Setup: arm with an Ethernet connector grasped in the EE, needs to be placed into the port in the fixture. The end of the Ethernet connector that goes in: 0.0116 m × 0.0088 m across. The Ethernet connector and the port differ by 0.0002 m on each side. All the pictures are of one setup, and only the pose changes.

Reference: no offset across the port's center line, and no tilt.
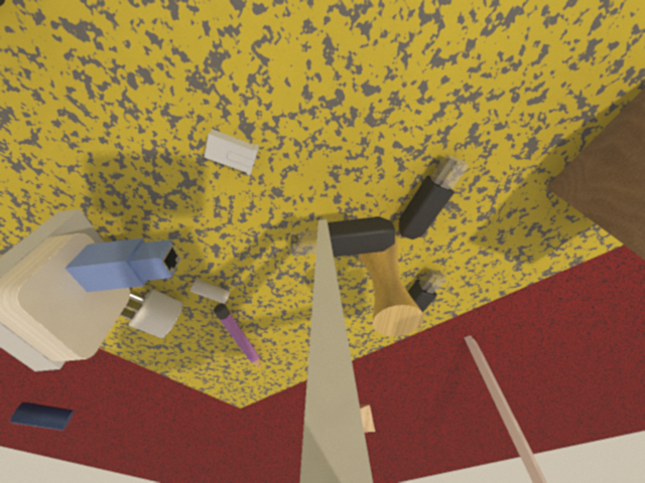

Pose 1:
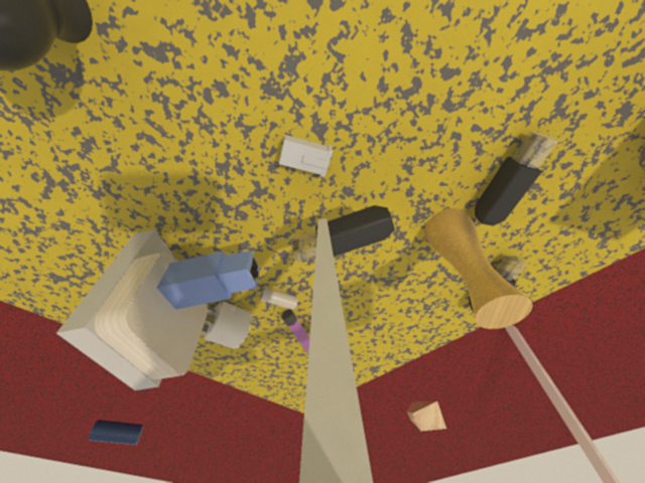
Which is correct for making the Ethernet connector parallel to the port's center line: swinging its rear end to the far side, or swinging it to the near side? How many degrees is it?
far side, 4°
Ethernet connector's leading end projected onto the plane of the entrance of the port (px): [252, 260]
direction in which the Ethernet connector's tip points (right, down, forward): [-0.93, 0.31, 0.20]

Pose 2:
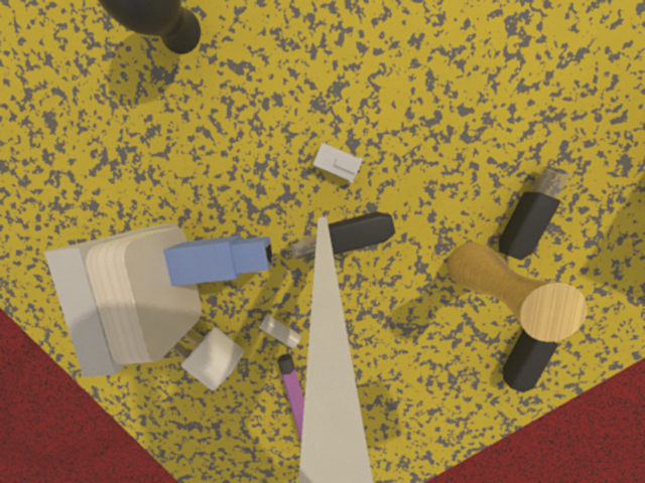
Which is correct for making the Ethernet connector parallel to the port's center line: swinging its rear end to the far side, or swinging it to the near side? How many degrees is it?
far side, 1°
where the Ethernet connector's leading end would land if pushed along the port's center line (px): [271, 251]
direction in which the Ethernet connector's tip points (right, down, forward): [-0.96, 0.25, 0.09]

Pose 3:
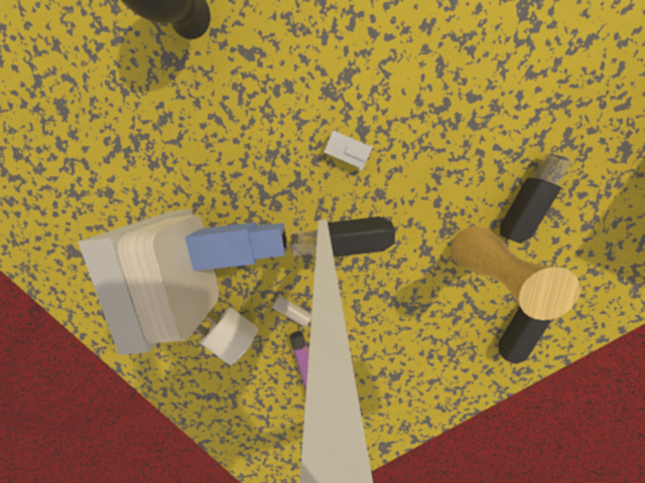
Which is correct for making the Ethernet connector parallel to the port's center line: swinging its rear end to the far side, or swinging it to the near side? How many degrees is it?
near side, 1°
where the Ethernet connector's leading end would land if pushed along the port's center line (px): [283, 245]
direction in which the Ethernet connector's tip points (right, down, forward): [-0.99, 0.12, 0.06]

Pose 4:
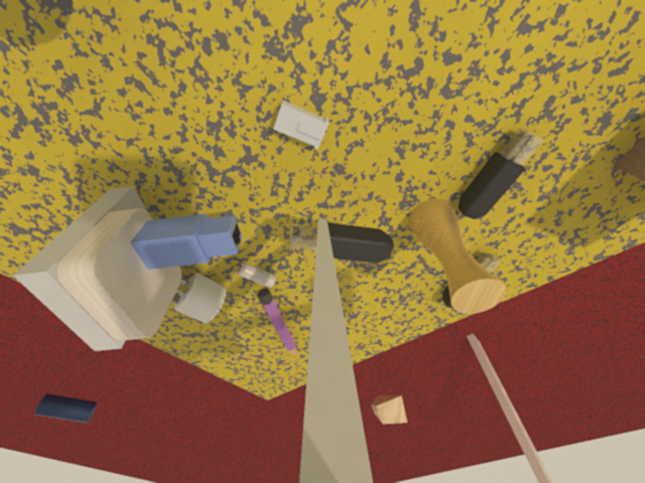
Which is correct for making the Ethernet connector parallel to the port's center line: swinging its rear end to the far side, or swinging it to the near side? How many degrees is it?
near side, 10°
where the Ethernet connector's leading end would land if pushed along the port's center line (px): [236, 242]
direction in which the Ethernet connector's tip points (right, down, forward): [-0.99, -0.11, -0.12]

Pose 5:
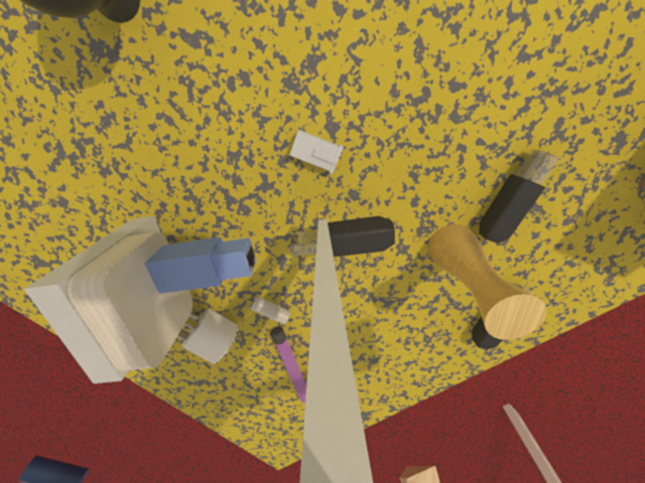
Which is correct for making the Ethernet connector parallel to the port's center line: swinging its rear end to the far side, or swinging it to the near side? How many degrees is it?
far side, 3°
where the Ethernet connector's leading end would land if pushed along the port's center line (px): [253, 249]
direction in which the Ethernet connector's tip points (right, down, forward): [-0.98, 0.12, 0.14]

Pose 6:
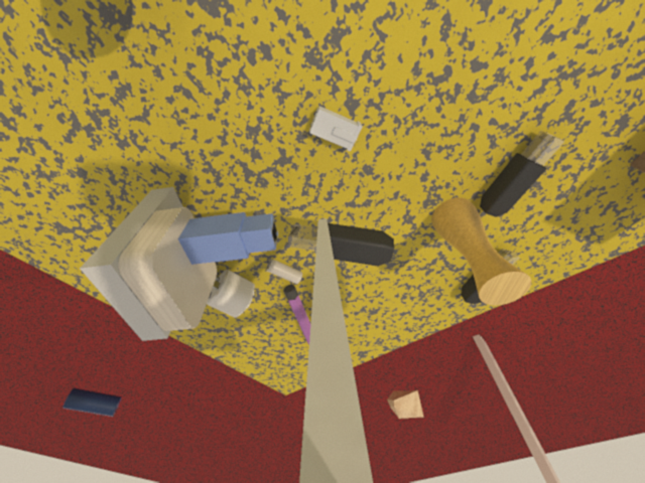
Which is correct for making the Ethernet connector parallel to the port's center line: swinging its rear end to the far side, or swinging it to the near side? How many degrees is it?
far side, 3°
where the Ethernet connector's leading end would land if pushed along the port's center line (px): [271, 237]
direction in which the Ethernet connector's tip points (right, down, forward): [-0.98, -0.15, 0.12]

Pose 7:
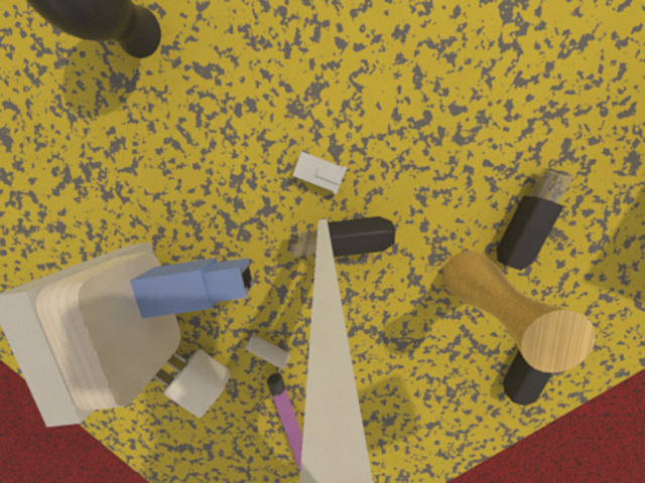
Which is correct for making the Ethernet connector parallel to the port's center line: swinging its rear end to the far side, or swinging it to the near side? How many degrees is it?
0°
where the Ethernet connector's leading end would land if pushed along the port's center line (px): [254, 250]
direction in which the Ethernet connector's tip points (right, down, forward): [-0.99, 0.12, 0.08]
